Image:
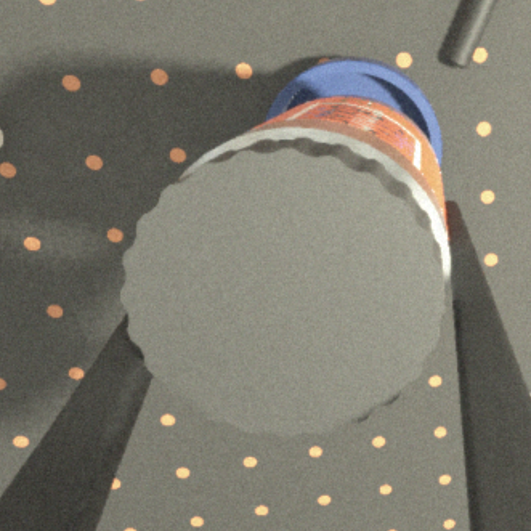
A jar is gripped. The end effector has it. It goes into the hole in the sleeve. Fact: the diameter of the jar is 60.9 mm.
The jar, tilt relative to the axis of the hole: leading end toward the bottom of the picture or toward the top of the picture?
down
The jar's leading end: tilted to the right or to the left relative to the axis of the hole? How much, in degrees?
right, 3.1°
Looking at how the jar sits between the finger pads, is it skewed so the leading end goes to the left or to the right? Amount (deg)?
left, 0.7°
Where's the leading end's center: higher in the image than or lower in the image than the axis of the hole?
lower
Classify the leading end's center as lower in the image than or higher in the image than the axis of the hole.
lower
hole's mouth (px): [354, 150]
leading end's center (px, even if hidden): [350, 184]
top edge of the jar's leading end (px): [344, 100]
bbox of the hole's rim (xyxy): [273, 72, 431, 222]
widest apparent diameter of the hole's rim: 159 px
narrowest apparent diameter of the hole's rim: 149 px
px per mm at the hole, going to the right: 2.5
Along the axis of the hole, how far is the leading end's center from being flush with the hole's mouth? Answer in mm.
Hard to tell when looking along the axis: about 33 to 57 mm. A side view would settle it.
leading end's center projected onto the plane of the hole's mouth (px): [357, 155]
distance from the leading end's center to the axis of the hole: 2 mm
